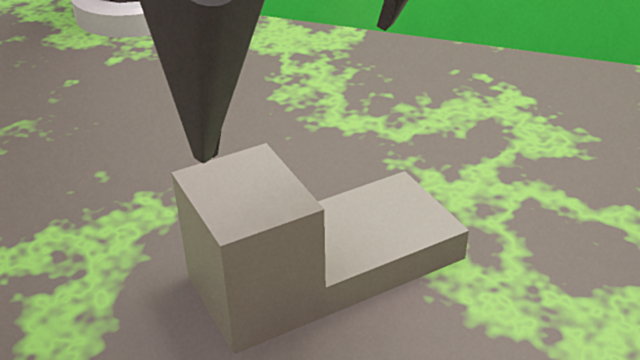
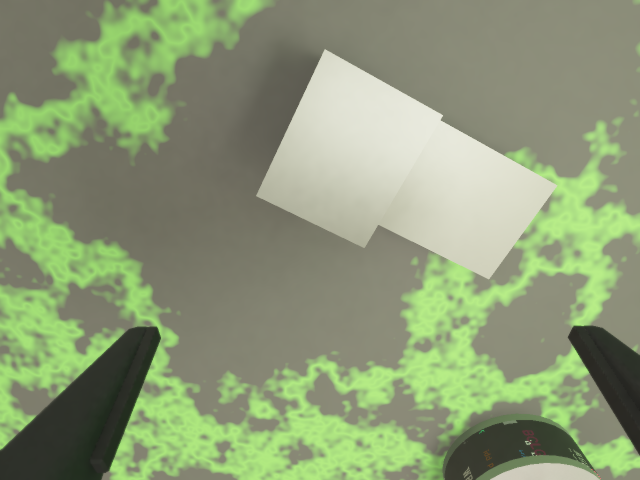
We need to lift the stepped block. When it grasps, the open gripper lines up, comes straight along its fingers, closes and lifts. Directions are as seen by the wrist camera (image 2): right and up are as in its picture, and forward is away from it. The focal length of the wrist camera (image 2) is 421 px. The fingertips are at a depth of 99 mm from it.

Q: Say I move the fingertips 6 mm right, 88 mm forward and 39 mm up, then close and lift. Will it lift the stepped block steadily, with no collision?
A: No

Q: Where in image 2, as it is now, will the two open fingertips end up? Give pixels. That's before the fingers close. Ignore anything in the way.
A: (248, 201) and (464, 200)

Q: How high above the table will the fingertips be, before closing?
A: 20 mm
